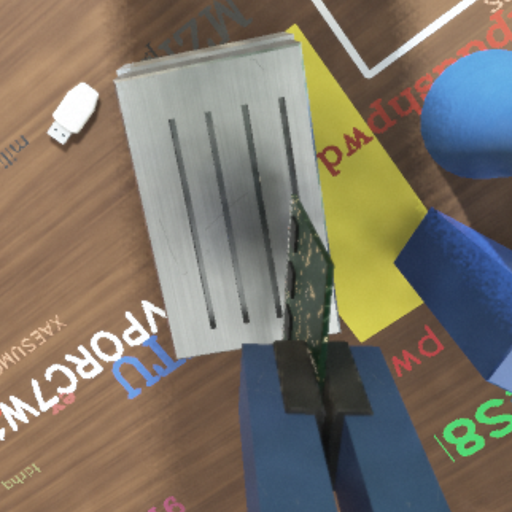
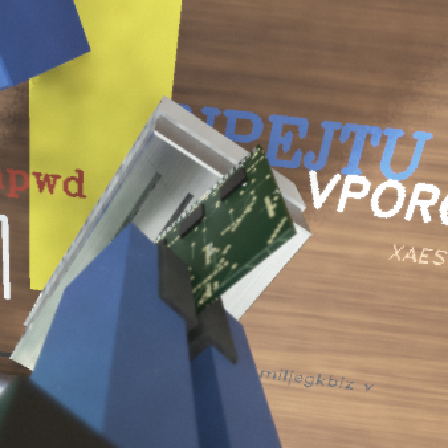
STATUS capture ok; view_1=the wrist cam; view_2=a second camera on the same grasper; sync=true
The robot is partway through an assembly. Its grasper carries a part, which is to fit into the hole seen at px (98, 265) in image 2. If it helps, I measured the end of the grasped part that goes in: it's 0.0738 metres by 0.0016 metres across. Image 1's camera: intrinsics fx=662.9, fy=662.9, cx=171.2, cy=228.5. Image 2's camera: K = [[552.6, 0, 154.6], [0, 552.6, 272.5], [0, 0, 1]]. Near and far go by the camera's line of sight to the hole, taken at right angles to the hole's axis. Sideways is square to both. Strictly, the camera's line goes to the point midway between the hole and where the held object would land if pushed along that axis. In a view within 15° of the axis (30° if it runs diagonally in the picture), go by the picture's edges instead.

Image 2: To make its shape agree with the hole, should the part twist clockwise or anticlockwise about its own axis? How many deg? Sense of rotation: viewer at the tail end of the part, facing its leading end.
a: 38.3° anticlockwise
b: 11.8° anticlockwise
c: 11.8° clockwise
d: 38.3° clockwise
b

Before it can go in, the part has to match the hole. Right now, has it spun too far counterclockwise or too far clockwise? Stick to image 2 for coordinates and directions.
clockwise

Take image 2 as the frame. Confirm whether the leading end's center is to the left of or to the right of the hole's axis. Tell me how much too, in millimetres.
Right, 16.6 mm

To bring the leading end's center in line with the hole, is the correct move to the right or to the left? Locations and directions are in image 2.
Left

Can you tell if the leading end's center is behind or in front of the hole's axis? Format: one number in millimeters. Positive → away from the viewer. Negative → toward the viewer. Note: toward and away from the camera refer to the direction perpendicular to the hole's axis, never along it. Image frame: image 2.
-22.5

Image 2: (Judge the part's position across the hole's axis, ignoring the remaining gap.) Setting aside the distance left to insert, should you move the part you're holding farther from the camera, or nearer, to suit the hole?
Farther
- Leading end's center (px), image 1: [286, 305]
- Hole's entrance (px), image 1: [298, 210]
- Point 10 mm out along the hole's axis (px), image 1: [302, 219]
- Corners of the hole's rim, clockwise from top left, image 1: [278, 101], [285, 100], [316, 308], [310, 309]
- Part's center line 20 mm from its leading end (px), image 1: [294, 333]
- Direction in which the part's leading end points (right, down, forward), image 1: [0.04, -0.31, 0.95]
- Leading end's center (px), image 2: [163, 234]
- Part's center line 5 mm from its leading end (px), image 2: [162, 241]
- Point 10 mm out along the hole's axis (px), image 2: [93, 278]
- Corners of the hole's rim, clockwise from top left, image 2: [154, 174], [160, 178], [51, 341], [46, 338]
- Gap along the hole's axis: 13.6 mm
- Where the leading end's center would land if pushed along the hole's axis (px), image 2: [166, 218]
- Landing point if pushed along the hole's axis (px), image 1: [281, 288]

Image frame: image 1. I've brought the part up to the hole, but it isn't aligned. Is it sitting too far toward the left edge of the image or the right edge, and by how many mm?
The left edge, 14.5 mm
